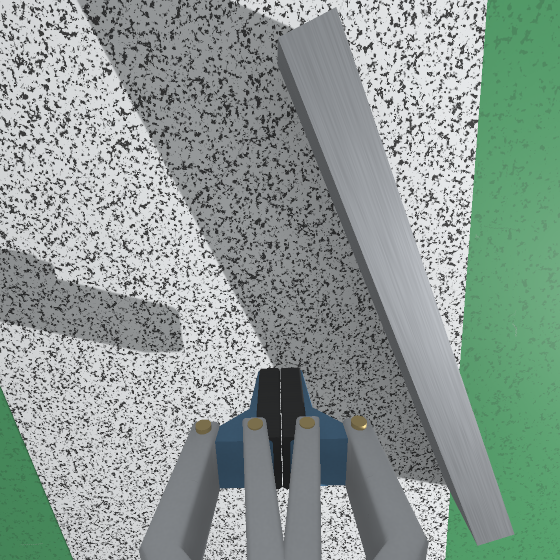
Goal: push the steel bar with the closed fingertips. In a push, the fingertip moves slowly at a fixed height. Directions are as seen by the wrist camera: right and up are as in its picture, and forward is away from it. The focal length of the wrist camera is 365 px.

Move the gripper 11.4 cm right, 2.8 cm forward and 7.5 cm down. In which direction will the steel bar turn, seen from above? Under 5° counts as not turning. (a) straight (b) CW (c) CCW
c

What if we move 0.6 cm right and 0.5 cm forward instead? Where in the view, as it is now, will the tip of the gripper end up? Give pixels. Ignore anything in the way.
(295, 386)
